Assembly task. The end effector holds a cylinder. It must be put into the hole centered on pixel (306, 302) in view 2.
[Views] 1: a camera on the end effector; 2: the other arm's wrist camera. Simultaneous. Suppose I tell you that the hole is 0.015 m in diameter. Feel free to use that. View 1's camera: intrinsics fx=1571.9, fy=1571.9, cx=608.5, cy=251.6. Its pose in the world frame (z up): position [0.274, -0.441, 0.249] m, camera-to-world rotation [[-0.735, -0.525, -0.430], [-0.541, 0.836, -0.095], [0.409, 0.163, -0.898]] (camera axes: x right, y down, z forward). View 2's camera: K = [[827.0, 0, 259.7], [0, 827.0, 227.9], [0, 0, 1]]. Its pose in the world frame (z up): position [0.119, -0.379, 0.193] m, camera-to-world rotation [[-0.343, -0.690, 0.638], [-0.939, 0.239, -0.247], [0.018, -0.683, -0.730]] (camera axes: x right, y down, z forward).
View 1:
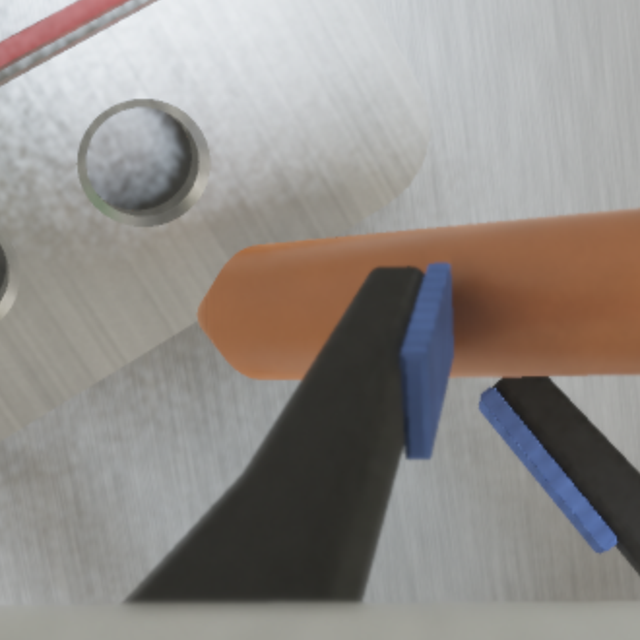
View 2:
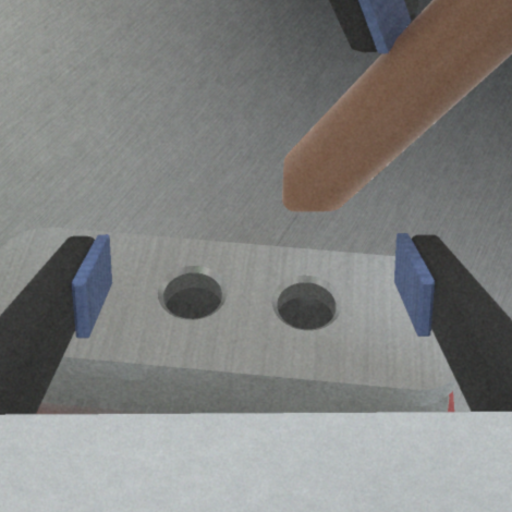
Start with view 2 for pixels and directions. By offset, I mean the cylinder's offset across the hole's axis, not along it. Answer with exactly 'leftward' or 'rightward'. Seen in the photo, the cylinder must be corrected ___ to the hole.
rightward
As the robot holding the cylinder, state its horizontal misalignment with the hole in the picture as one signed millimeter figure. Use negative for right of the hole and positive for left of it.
+5.2 mm
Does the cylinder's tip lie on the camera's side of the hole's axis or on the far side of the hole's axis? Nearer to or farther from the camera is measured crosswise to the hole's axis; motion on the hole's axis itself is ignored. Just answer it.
Camera's side
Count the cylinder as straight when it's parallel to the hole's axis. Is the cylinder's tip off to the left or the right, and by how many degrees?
The left, 30°
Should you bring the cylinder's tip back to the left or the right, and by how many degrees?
The right, 30°
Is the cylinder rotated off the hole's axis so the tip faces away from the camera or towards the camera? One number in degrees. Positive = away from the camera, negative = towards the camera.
5
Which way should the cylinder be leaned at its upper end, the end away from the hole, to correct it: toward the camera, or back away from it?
Back away from it
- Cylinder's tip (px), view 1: (213, 315)
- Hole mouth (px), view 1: (144, 163)
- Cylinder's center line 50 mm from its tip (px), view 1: (557, 296)
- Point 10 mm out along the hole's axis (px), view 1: (155, 171)
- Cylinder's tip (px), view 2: (291, 202)
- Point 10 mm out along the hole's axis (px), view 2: (309, 276)
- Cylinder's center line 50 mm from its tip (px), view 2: (457, 40)
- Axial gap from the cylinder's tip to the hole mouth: 45.6 mm
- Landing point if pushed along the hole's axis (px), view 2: (283, 335)
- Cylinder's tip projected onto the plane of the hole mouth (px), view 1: (152, 249)
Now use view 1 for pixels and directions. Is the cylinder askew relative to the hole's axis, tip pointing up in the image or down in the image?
Down
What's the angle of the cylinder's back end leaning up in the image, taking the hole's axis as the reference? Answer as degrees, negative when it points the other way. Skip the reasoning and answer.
10
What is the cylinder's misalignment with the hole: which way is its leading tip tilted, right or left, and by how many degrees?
Left, 28 degrees
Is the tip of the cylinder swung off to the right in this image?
No.
